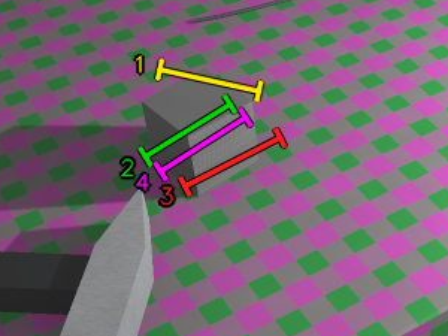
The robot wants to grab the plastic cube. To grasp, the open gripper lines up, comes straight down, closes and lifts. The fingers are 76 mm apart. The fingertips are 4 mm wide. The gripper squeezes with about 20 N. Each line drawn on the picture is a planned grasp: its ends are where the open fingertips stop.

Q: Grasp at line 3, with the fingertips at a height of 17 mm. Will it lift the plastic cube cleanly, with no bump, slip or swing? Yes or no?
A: No
